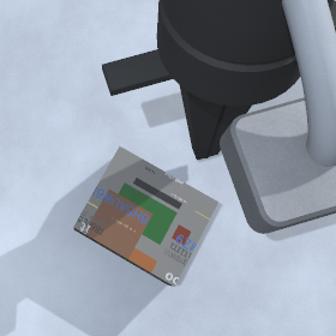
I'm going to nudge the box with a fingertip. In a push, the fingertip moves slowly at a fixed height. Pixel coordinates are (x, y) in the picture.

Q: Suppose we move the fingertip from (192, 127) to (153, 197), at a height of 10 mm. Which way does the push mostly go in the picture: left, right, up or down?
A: down

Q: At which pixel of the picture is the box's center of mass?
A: (144, 216)

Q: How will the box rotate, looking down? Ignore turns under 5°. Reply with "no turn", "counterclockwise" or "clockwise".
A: no turn
